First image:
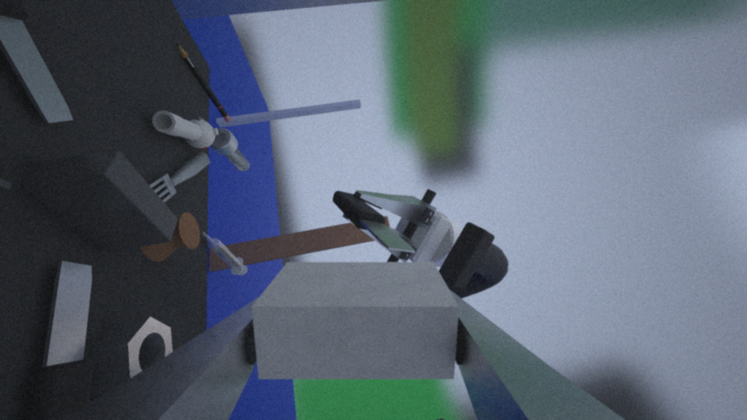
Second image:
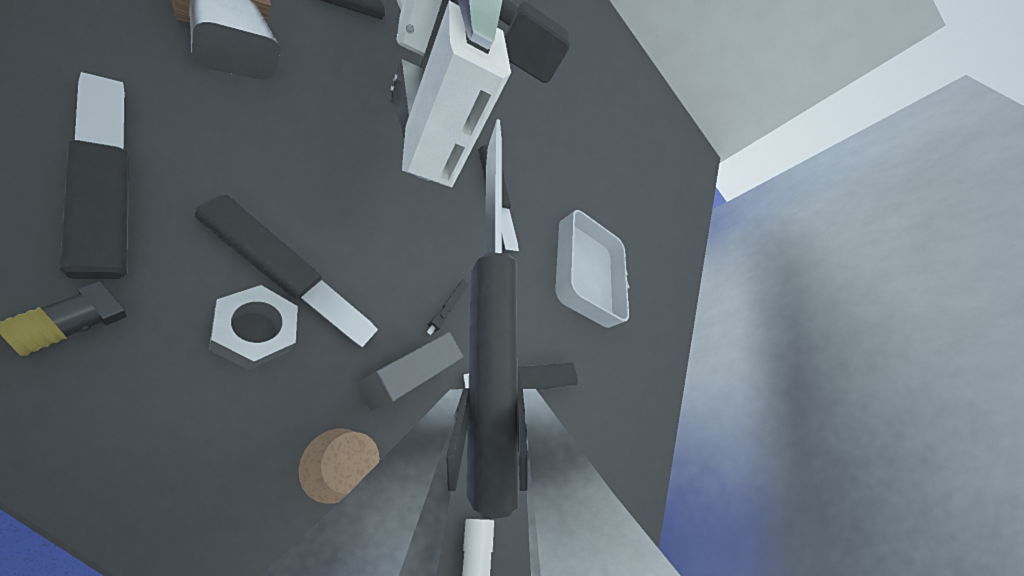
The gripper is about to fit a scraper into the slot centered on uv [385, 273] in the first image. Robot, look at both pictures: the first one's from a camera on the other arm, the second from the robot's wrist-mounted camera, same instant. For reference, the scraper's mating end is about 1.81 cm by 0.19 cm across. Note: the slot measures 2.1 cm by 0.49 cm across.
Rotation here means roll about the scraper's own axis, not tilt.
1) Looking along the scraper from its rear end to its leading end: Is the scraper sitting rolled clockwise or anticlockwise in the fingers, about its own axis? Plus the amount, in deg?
clockwise, 14°
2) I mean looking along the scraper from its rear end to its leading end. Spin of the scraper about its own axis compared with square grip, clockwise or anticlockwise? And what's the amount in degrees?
clockwise, 14°
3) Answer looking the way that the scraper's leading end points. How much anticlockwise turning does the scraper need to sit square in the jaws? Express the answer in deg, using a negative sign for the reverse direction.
14
